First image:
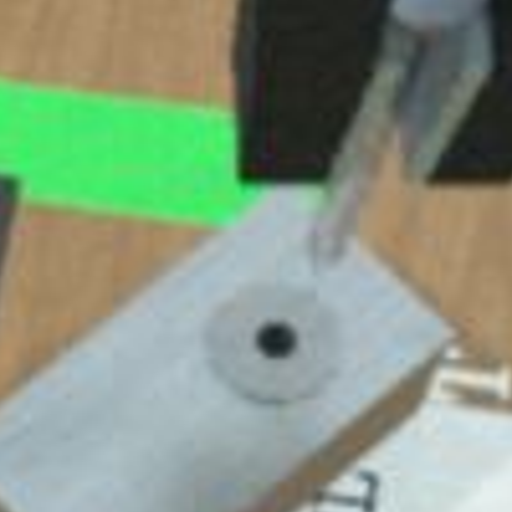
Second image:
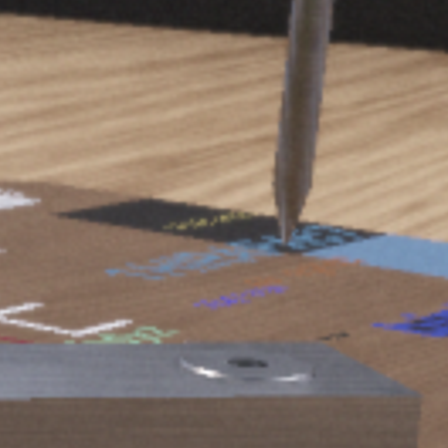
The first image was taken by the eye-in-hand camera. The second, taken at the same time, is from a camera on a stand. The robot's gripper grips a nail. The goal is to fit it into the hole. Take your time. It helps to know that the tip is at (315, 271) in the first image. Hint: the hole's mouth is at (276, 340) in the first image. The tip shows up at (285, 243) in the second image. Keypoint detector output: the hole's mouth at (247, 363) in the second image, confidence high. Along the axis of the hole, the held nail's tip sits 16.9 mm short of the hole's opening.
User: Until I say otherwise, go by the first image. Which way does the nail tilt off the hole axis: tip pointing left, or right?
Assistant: left
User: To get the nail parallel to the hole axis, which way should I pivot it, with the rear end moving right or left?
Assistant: left
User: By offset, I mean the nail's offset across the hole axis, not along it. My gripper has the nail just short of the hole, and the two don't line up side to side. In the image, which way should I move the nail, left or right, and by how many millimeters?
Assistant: Left, 2.7 mm
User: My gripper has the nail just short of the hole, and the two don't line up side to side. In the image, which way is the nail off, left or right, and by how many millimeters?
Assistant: Right, 2.7 mm
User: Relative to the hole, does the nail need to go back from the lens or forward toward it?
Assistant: Forward toward the lens, 2.4 mm.
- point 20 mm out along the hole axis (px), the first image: (293, 271)
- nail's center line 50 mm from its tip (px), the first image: (397, 53)
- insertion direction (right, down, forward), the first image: [0.08, 0.31, 0.95]
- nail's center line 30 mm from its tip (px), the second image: (310, 23)
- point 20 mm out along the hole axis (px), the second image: (260, 219)
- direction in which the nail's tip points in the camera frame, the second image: [-0.06, 0.95, 0.29]
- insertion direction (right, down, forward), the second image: [-0.05, 0.97, 0.24]
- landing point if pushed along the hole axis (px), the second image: (274, 364)
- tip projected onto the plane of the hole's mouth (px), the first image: (300, 328)
